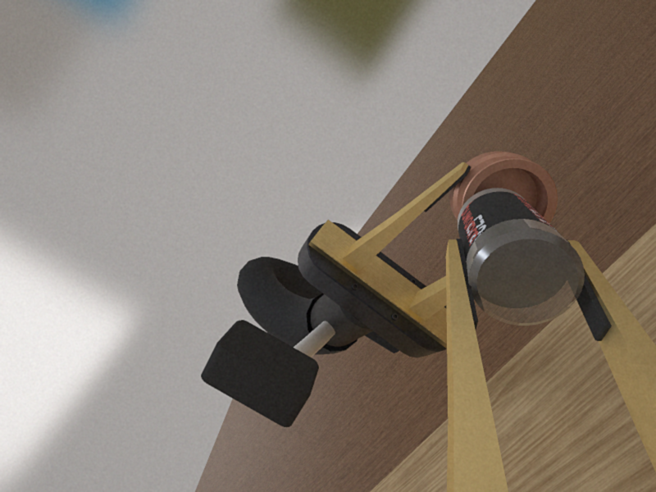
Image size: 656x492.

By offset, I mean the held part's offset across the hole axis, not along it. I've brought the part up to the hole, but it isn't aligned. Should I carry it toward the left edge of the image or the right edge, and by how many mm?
The right edge, 6 mm
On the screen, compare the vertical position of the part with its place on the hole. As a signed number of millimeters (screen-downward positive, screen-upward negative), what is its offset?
+7 mm
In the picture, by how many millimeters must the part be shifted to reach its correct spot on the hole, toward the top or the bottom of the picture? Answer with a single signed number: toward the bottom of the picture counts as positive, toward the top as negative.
-7 mm
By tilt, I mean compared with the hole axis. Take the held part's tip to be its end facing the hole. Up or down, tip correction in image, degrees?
Down 3°
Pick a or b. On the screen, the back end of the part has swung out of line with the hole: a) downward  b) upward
a
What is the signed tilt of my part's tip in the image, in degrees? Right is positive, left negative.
6°
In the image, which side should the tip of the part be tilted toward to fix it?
Left
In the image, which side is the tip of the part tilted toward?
Right
